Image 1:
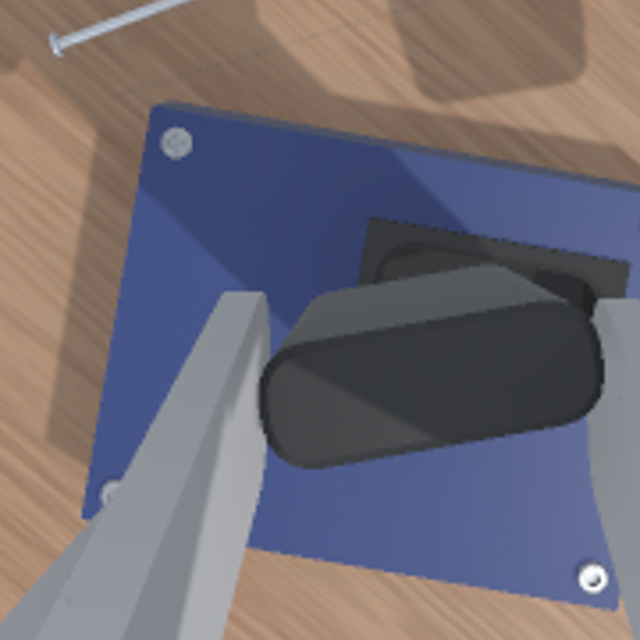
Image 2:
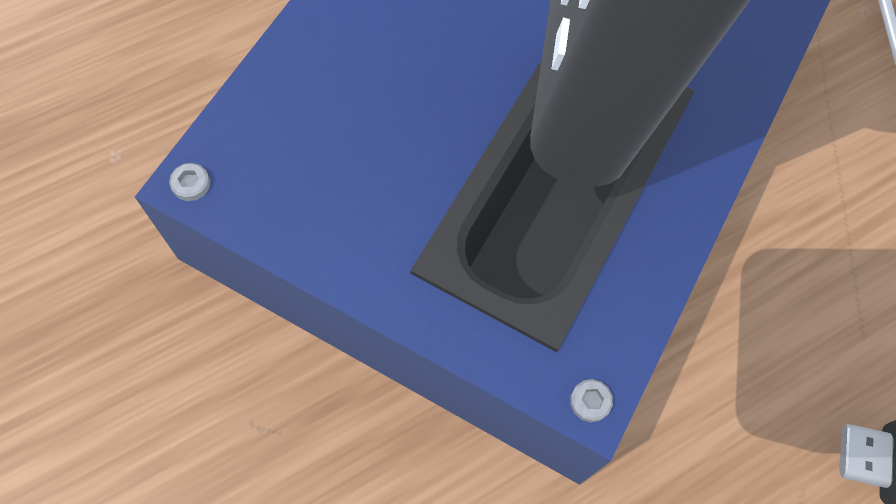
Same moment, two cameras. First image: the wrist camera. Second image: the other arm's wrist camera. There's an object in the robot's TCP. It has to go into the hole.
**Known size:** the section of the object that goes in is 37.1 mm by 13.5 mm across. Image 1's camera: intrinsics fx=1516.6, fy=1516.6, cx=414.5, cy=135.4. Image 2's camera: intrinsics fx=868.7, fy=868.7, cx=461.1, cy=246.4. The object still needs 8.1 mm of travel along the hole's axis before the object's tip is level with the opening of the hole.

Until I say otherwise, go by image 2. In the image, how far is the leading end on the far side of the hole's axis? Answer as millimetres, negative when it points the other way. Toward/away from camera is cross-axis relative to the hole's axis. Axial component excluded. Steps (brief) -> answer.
Leading end at x=588, y=67, hole at x=559, y=175
Gap along the axis ≈ 8.1 mm
Pushed straight in, it lands at x=578, y=99
Its miss has a component of 78.4 px farther from the camera
Scale that way ≈ 6.0 px/mm
Offset = 78.4 / 6.0 = 13.1 mm
Final answer: 13.1
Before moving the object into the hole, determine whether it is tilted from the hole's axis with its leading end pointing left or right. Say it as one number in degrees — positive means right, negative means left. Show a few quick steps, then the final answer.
Leading end at x=588, y=67
10 mm back along its center line: x=609, y=26
If it were straight, that would be at x=602, y=23
The difference has a component of 8.0 px right
At about 7.84 px/mm, that's 8.0 / 7.84 = 1.0 mm
Its tail end leans asin(1.0 / 10) = 6° that way, so its leading end points left
Final answer: -6
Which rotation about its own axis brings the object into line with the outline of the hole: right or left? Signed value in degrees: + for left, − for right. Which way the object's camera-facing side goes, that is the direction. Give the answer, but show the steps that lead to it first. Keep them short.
Across its leading end, its midline runs from x=548, y=59 to x=627, y=76
Matched to the hole, that would run from x=552, y=48 to x=623, y=87
So it's rolled about 20° right
Final answer: 20
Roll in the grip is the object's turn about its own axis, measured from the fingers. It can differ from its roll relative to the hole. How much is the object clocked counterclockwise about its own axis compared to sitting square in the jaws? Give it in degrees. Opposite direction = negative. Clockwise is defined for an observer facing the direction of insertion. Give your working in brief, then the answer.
Across its leading end, its midline runs from x=548, y=59 to x=627, y=76
Square in the fingers, that would run from x=550, y=53 to x=625, y=82
So it's rolled about 11° counterclockwise
Final answer: 11
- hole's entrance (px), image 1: x=488, y=303
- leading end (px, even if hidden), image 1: x=414, y=317
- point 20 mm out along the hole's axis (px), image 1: x=496, y=325
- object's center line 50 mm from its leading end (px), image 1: x=421, y=346
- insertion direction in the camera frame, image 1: [-0.02, -0.06, 1.00]
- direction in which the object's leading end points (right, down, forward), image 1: [-0.02, 0.04, 1.00]
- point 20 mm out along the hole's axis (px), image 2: x=584, y=99
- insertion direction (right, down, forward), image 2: [-0.04, 0.38, 0.92]
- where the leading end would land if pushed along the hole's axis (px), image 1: x=413, y=309
